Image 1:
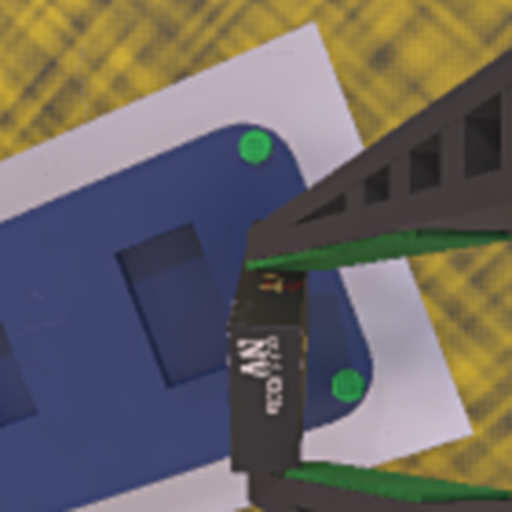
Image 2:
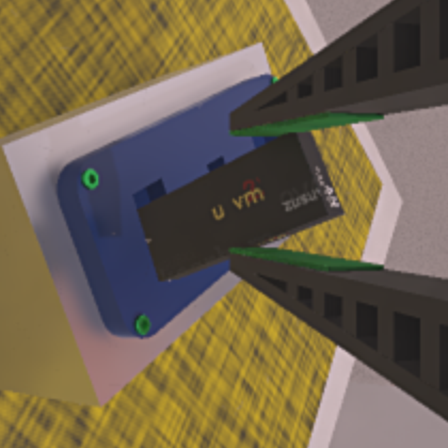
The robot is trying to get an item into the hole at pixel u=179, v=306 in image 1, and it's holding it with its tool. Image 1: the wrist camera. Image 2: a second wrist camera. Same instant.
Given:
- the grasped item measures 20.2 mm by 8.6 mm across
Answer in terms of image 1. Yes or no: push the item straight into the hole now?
No. Tilt the item's back end 15° up in the image, pivoting on its tip. Twist it 21° counterclockwise, as seen from its back end. Move the item 17.5 mm left and 5.8 mm down in the image. Then guide it straight in.
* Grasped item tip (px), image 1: (281, 279)
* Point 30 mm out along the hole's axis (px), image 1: (161, 321)
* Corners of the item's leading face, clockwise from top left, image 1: (253, 219), (308, 218), (308, 337), (255, 336)
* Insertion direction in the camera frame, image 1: [0.25, -0.13, 0.96]
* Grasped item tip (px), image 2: (157, 244)
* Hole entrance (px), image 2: (161, 226)
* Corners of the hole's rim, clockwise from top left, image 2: (132, 194), (161, 177), (188, 256), (161, 277)
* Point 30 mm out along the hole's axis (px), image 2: (246, 217)
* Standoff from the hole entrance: 12.9 mm
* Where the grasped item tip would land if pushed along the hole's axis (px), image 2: (122, 247)
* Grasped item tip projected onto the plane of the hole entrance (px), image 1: (281, 275)
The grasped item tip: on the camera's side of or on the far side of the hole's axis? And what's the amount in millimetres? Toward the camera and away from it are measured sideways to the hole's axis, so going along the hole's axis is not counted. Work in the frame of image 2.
17.8 mm to the camera's side
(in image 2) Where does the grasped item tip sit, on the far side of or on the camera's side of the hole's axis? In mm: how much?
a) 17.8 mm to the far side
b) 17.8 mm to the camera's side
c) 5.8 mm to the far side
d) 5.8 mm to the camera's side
b
